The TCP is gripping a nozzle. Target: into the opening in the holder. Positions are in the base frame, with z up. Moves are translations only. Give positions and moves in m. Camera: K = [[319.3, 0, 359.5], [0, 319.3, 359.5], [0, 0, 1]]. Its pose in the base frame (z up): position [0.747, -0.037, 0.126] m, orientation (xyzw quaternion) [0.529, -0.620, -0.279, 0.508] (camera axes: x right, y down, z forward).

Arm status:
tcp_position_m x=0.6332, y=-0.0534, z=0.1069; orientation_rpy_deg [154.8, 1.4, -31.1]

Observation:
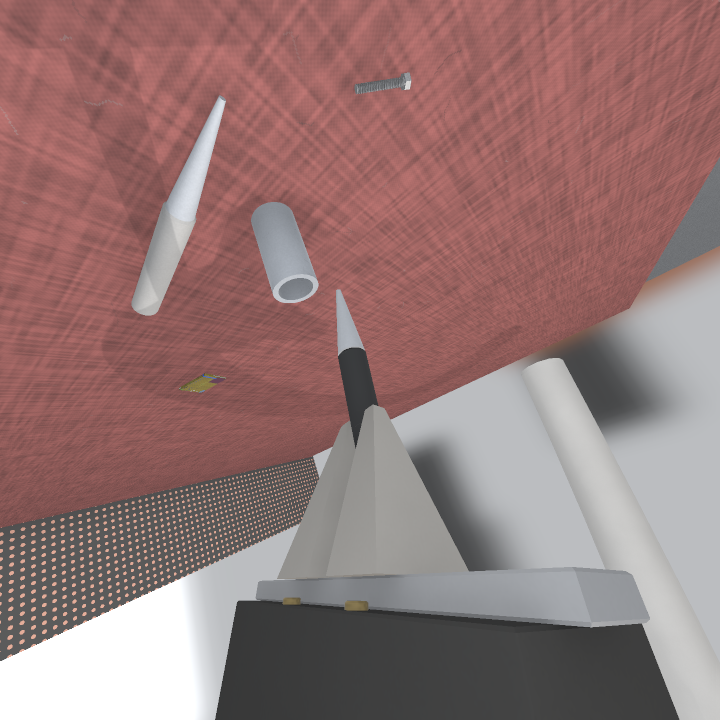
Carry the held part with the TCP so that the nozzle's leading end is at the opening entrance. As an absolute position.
x=0.6282, y=-0.0367, z=0.0976
